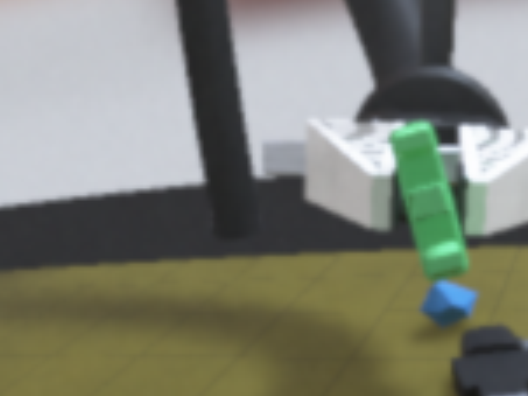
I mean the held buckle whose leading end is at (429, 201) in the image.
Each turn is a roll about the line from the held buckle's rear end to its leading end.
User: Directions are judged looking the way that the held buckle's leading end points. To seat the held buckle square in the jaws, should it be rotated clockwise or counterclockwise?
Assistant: counterclockwise
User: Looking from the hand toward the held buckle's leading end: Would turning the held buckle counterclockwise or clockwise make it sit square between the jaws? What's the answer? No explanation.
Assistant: counterclockwise
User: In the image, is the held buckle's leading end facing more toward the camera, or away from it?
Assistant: toward
